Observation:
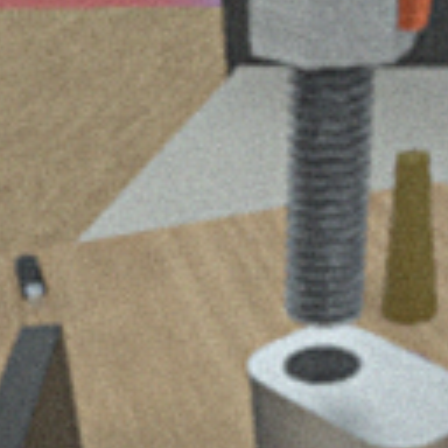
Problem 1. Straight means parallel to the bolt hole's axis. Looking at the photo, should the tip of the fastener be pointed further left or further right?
It should be pointed further right.
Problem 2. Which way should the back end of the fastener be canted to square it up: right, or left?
It should be canted left.
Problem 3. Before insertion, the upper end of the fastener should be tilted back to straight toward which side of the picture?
Left
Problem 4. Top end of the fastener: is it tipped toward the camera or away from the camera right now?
away
